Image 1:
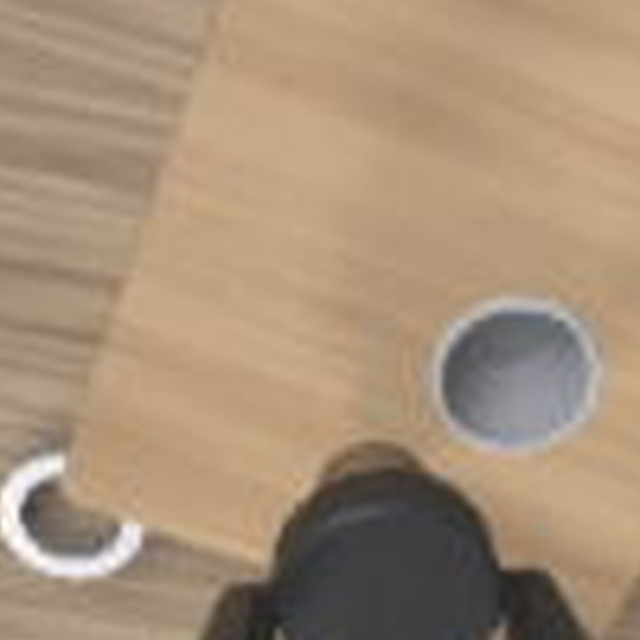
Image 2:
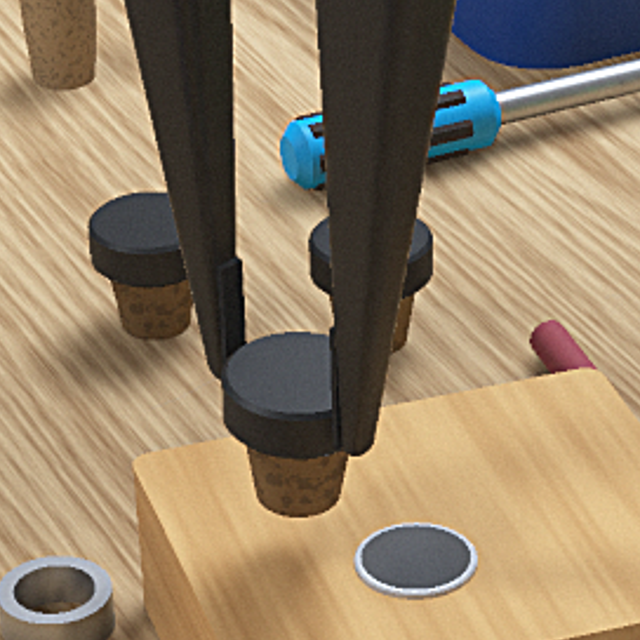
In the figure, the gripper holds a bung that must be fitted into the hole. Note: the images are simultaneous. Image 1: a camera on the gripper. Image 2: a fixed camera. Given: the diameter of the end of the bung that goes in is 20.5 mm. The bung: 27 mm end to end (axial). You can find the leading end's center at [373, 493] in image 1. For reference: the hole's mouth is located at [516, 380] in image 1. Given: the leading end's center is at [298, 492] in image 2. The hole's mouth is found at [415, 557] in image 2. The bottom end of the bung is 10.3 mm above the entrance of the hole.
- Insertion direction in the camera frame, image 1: [-0.06, -0.55, 0.83]
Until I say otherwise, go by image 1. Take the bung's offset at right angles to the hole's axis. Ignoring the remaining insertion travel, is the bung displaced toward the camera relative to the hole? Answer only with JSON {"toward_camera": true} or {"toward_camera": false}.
{"toward_camera": false}
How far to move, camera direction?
9 mm toward the camera.
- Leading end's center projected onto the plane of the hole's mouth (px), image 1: [371, 457]
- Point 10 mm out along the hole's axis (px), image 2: [415, 513]
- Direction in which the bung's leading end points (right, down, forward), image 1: [-0.11, -0.54, 0.83]
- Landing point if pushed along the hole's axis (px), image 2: [300, 536]
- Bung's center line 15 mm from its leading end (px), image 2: [298, 427]
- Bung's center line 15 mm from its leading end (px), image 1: [382, 552]
